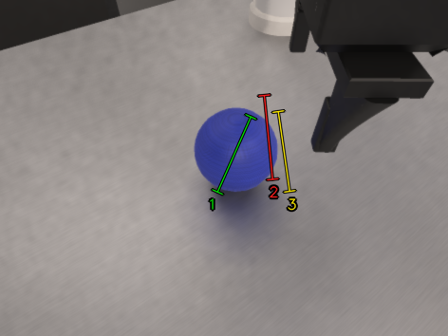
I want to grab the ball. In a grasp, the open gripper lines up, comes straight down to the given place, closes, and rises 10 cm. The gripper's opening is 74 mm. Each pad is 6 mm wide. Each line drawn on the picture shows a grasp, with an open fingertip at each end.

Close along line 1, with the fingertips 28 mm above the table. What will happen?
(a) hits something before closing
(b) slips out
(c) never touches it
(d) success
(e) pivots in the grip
d
